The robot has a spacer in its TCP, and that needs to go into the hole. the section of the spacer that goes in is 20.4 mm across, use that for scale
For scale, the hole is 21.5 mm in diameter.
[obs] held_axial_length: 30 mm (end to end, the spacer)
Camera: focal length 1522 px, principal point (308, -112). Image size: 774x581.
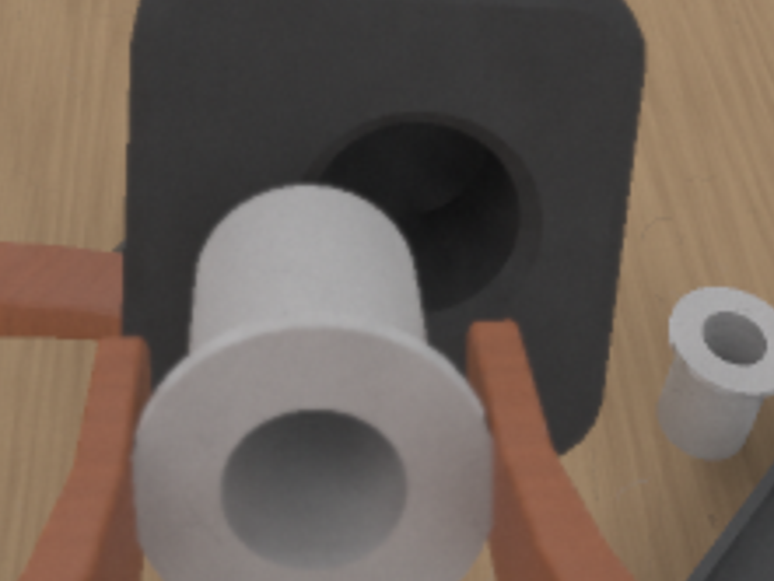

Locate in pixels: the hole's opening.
(416, 229)
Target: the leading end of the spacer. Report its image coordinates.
(305, 285)
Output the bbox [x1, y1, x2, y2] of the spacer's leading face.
[196, 186, 414, 381]
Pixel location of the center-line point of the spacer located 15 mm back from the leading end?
(309, 378)
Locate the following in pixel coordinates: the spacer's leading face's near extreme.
(293, 186)
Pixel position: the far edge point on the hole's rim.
(425, 324)
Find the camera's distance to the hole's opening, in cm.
15.6 cm
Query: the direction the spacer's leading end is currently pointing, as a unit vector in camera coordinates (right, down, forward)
[-0.02, -0.26, 0.96]
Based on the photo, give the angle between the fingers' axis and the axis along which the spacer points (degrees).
0
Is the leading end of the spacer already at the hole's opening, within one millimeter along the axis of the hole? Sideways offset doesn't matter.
no
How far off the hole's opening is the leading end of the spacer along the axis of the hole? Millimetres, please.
10.3 mm
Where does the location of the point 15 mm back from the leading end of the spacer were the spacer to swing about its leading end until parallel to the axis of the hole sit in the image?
(309, 378)
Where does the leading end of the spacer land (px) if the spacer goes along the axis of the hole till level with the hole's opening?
(303, 232)
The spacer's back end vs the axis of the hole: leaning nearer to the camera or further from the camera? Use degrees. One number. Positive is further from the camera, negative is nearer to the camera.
0
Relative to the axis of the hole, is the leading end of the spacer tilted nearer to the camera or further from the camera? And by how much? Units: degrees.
0 deg
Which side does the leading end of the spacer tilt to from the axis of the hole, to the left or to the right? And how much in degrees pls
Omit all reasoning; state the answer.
0 deg
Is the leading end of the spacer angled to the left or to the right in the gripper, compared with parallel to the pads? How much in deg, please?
0 deg
